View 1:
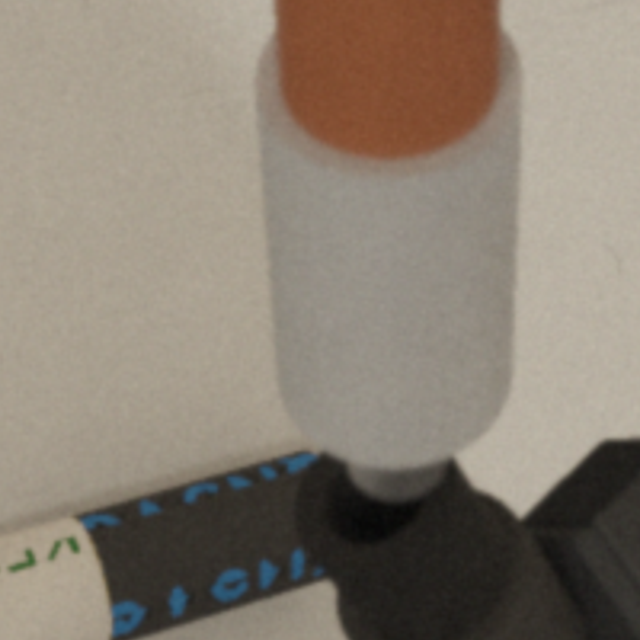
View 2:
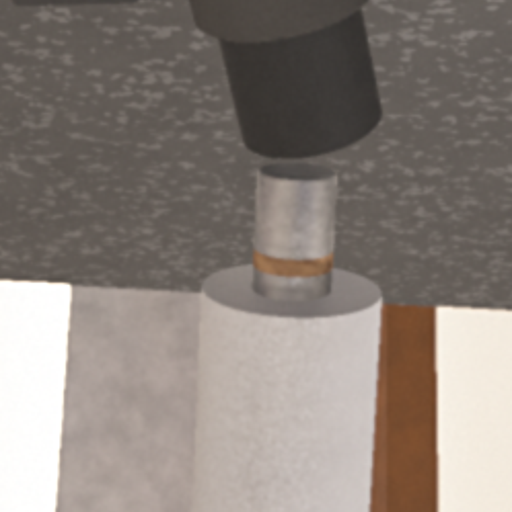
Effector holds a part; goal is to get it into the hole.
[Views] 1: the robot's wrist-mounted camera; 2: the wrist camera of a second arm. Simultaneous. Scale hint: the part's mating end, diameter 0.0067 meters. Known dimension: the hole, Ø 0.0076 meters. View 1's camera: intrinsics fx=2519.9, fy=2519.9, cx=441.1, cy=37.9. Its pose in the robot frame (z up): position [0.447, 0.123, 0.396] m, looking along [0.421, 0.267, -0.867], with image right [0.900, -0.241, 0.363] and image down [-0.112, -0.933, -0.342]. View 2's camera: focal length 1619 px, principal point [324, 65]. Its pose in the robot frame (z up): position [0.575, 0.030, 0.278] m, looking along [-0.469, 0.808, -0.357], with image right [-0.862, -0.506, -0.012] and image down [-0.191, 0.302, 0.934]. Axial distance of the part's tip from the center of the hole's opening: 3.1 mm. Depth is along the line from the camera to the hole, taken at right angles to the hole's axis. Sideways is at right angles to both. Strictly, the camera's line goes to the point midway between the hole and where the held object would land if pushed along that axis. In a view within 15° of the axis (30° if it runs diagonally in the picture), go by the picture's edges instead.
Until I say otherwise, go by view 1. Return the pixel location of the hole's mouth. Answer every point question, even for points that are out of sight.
[374, 493]

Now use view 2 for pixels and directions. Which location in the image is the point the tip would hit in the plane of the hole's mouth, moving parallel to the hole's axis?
[290, 139]

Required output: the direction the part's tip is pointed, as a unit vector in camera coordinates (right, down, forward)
[0.05, -0.98, -0.17]

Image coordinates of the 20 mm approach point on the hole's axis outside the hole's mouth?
[355, 321]

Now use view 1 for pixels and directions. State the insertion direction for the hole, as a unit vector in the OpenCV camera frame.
[0.35, 0.65, 0.68]

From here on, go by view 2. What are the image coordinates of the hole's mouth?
[312, 123]

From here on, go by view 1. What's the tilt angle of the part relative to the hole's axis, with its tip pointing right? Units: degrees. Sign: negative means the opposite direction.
-18

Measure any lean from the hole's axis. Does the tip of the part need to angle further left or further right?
Further right

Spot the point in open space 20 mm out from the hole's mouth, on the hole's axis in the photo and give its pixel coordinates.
[257, 326]

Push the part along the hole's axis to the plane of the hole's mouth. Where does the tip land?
[413, 485]

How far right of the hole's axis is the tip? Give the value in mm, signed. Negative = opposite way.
+2.5

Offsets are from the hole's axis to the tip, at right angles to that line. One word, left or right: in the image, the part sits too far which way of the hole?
right

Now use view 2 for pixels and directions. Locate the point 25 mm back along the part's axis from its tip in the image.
[283, 454]

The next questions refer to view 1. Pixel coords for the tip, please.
[396, 461]

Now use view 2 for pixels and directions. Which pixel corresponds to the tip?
[297, 171]

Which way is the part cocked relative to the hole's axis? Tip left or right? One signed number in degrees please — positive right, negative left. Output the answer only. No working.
+15
